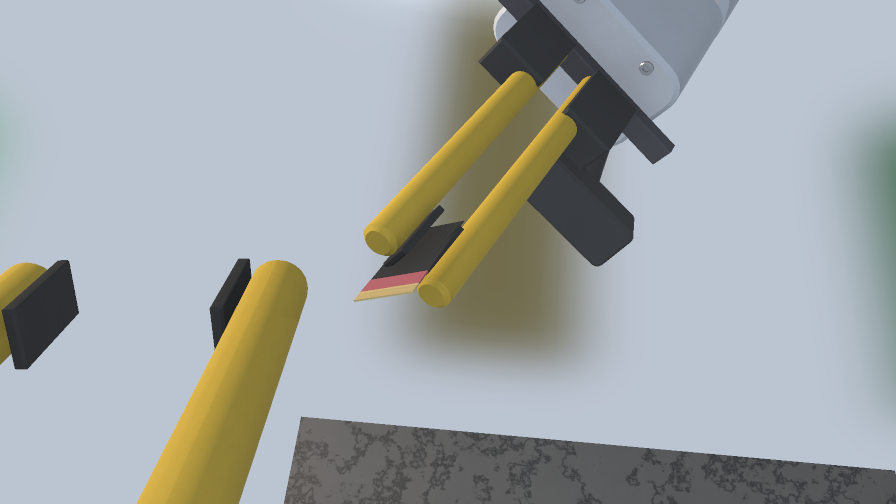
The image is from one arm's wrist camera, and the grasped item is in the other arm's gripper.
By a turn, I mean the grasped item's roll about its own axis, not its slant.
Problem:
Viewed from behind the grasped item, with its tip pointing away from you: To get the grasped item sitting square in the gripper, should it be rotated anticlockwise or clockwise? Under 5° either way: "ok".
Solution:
Clockwise
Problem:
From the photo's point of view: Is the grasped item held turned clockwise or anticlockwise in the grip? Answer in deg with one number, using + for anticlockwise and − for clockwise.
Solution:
-27
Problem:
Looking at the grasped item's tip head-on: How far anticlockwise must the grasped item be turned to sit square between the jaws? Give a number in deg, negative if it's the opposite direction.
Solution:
+27
